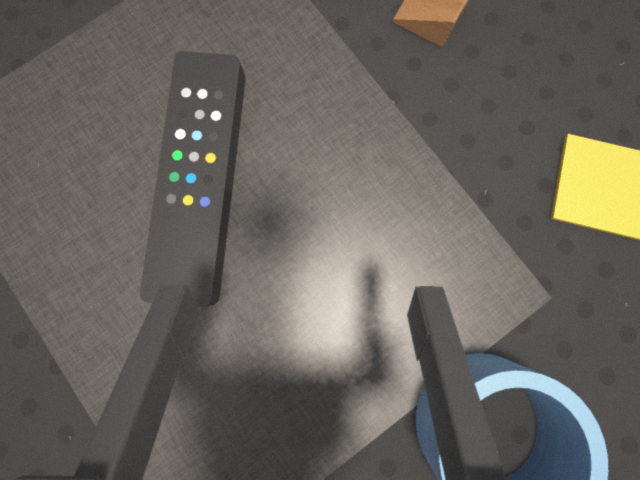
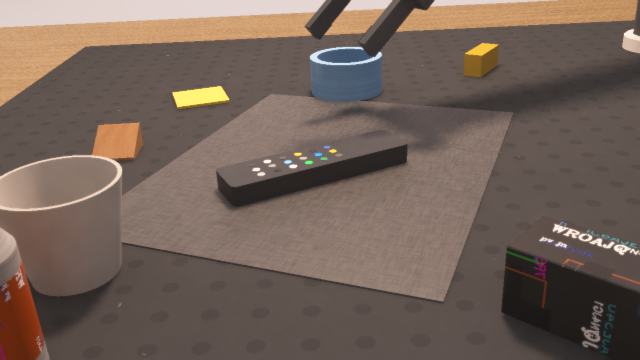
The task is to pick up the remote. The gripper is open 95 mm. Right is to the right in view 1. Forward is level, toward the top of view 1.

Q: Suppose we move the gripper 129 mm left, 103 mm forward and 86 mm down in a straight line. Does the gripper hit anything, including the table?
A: Yes
